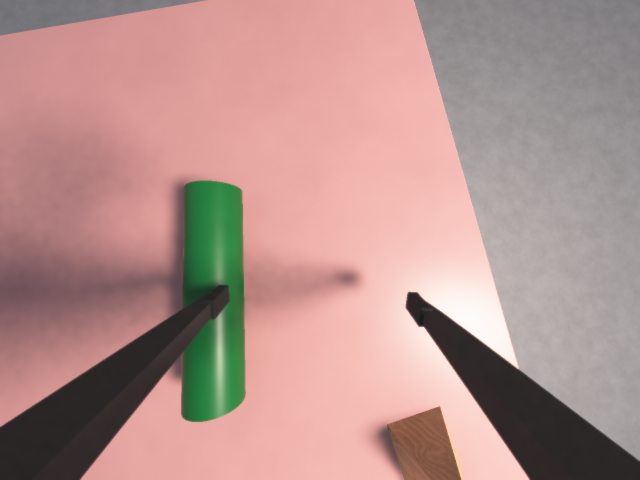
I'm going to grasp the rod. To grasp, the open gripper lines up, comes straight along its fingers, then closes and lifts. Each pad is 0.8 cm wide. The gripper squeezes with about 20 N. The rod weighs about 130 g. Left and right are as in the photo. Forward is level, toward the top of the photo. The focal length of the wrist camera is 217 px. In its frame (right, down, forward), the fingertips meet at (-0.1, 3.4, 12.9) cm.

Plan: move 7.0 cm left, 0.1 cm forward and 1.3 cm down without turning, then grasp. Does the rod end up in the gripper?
Yes

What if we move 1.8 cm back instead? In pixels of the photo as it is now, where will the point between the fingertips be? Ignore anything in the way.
(317, 327)

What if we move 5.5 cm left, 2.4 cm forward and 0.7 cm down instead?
(231, 257)

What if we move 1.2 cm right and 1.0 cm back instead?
(337, 313)

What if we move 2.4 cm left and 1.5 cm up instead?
(272, 300)

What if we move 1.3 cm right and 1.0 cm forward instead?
(339, 279)

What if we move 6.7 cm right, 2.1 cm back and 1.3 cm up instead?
(444, 340)
